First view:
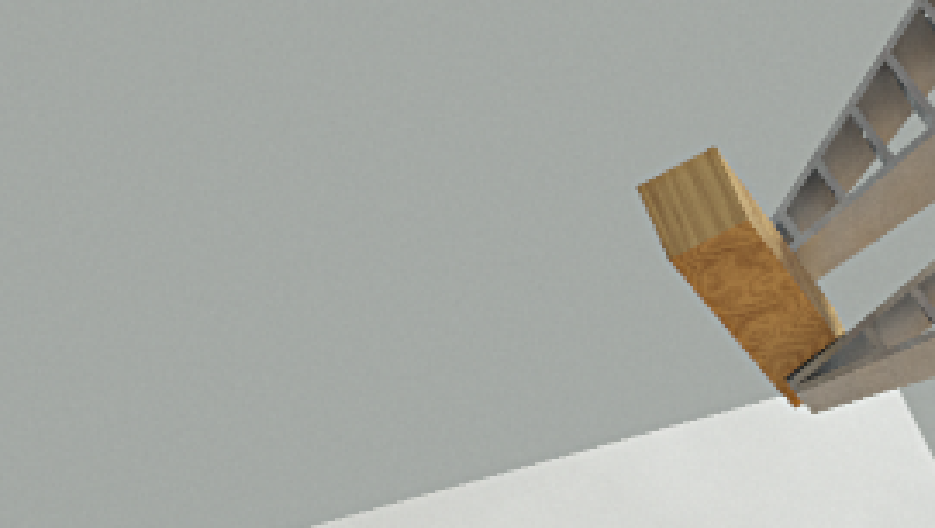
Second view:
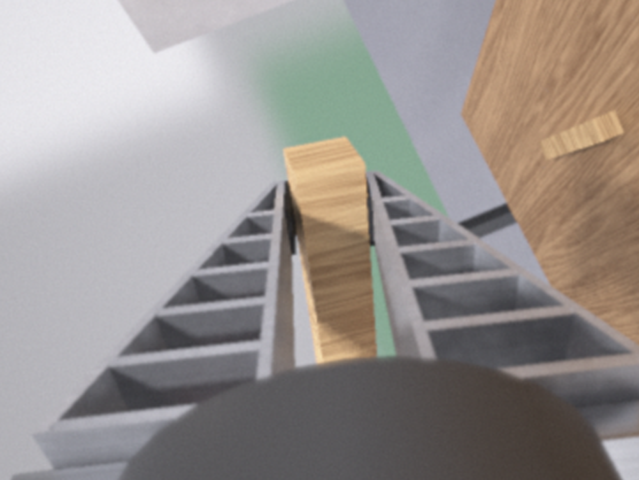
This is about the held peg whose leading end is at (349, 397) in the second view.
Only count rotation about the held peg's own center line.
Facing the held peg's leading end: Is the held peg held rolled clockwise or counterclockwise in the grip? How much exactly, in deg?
clockwise, 11°

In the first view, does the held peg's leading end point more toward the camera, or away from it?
toward
